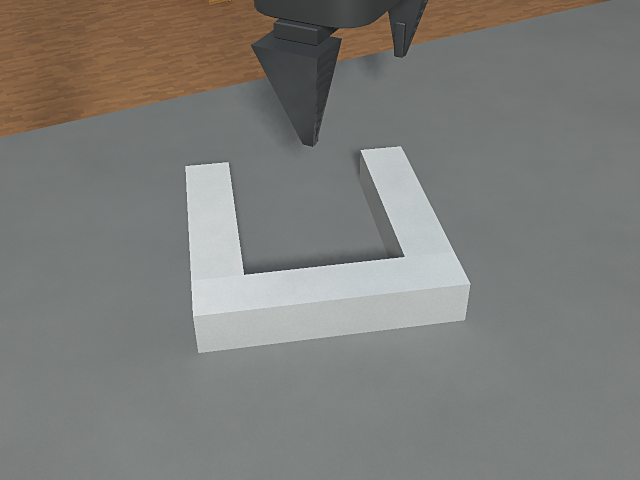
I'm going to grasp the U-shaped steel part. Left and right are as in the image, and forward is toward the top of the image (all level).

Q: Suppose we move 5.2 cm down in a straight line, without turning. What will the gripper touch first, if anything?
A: The table
